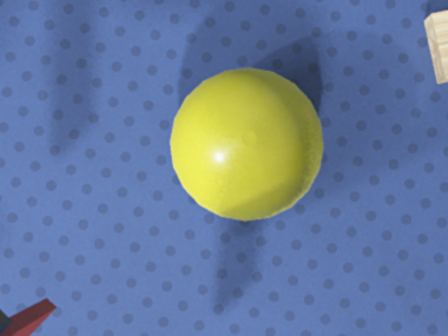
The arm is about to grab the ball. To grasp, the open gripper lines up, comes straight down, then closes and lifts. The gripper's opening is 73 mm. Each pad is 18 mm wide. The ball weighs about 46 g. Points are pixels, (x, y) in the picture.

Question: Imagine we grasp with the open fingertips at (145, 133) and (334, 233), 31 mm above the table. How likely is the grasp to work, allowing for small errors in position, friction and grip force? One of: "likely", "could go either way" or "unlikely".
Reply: likely
